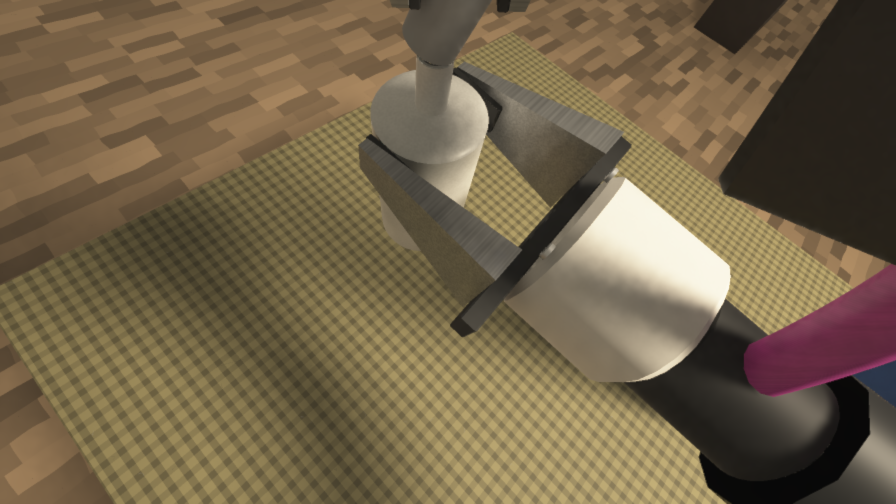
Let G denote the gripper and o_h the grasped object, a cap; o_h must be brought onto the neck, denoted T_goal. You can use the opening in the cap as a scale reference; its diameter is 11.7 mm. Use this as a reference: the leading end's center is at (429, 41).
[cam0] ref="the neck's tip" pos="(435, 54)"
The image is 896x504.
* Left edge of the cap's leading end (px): (401, 28)
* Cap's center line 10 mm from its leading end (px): (447, 8)
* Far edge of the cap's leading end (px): (431, 21)
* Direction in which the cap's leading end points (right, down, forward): [-0.46, 0.34, 0.82]
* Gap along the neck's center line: 4.6 mm
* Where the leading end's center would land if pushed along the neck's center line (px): (428, 56)
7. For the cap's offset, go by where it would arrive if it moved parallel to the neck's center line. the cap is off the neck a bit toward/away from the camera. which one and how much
toward, 1.2 mm
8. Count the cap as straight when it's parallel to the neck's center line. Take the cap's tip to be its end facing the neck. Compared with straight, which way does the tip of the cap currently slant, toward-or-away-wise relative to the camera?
Toward the camera
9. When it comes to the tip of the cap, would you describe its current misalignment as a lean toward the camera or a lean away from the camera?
Toward
